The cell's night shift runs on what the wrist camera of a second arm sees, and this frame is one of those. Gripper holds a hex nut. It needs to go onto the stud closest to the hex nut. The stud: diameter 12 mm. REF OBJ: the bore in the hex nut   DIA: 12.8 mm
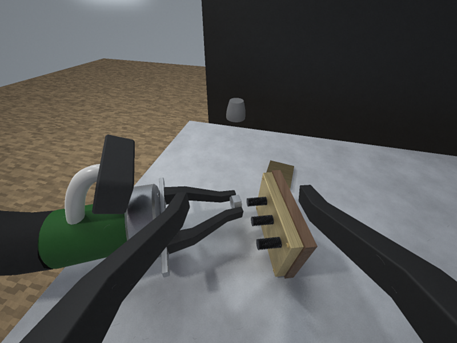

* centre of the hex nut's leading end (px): (239, 202)
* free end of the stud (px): (247, 202)
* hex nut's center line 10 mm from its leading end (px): (232, 203)
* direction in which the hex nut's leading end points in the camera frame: [0.95, -0.13, 0.27]
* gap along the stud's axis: 10.7 mm
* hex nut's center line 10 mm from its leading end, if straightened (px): (231, 203)
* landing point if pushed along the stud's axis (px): (247, 201)
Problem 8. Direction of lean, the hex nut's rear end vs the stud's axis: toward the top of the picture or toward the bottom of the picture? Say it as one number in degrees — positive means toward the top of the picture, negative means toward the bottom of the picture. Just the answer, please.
-6
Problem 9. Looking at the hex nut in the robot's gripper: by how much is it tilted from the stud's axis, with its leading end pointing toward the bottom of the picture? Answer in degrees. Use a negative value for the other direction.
-6
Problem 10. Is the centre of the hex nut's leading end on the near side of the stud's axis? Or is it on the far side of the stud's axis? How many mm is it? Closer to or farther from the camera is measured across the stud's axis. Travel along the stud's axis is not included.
Unclear from this view: somewhere between 18.0 mm to the near side and 11.0 mm to the far side. I'd look again from closer, or from another side.
